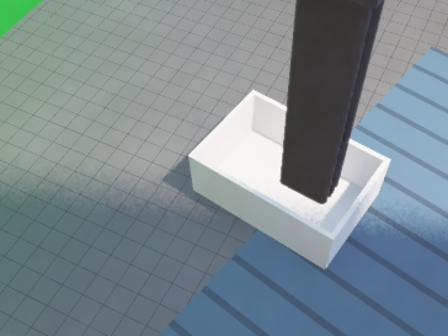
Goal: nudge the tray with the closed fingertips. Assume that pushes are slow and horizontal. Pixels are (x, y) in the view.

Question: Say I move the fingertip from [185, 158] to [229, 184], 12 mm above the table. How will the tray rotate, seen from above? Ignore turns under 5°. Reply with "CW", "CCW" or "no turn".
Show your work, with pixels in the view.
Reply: In the view, it goes mostly right.
The center of mass is at [286, 179].
The push's line passes below the center of mass.
Pushing right, below the center of mass, turns it counterclockwise.
Answer: CCW
